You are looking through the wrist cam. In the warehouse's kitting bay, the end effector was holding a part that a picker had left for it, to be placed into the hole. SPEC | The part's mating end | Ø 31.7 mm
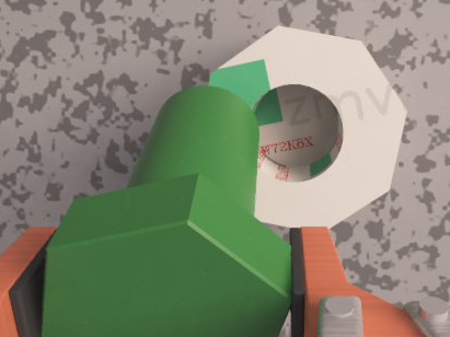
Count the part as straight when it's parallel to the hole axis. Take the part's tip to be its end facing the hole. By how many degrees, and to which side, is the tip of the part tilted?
3° to the left
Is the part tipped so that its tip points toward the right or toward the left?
Its tip points toward the left.
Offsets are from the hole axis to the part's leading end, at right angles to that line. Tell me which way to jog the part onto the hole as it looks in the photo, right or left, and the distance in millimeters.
Right, 26.1 millimeters
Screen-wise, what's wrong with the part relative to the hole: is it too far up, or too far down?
It's too far up on the screen.
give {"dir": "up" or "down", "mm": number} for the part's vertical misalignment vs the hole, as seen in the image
{"dir": "up", "mm": 2.0}
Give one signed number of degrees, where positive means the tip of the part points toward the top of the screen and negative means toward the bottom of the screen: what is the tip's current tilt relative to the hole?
22
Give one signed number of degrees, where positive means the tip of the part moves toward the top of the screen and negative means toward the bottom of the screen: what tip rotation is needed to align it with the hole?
-22
